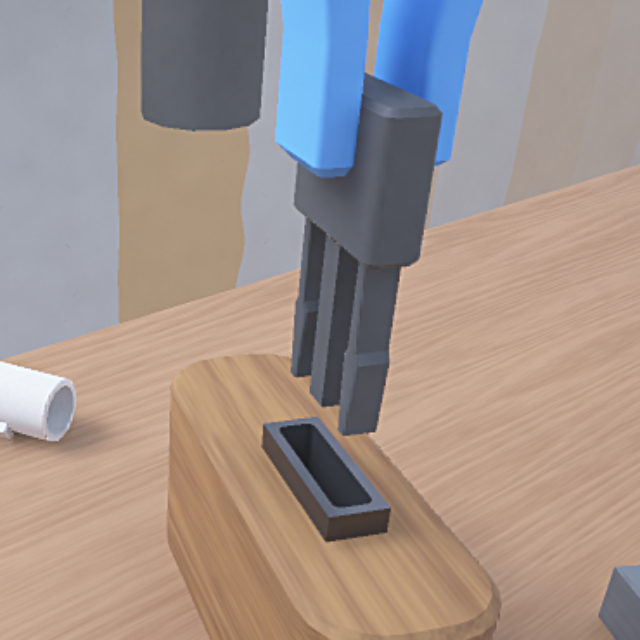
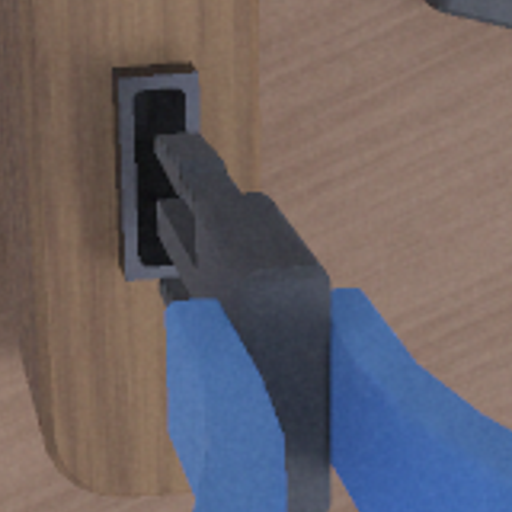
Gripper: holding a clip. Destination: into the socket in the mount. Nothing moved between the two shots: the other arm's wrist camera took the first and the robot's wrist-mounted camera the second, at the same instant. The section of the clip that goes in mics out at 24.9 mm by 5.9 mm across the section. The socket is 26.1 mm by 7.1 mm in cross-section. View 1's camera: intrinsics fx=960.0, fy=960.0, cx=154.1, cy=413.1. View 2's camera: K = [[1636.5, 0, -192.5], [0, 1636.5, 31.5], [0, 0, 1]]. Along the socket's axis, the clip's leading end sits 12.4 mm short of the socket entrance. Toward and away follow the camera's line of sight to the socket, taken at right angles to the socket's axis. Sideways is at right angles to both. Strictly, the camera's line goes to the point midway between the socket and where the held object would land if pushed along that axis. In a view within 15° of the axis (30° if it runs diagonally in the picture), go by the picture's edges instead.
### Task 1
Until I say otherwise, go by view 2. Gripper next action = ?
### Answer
It's lined up and straight, so slide it straight in.
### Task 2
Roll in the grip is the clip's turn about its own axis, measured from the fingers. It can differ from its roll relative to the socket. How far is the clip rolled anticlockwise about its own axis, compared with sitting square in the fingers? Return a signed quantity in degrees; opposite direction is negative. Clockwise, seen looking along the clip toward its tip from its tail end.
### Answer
0.0
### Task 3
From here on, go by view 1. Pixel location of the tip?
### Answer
x=331, y=399
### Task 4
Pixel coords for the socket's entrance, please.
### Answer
x=323, y=462
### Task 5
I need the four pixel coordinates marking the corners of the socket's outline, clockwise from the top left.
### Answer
x=276, y=427, x=312, y=422, x=375, y=502, x=335, y=508
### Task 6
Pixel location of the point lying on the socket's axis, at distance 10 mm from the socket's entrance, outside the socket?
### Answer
x=329, y=413
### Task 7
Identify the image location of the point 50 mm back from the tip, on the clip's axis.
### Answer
x=368, y=92
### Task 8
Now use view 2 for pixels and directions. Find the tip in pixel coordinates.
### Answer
x=179, y=214
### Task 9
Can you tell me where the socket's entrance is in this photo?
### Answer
x=161, y=178
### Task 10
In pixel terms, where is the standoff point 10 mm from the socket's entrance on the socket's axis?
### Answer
x=177, y=205
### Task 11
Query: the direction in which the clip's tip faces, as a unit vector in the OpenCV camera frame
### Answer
[0.00, -0.27, 0.96]
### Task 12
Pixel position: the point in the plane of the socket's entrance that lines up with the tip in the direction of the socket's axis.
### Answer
x=160, y=181
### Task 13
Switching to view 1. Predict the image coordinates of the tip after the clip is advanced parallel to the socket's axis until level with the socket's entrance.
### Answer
x=323, y=461
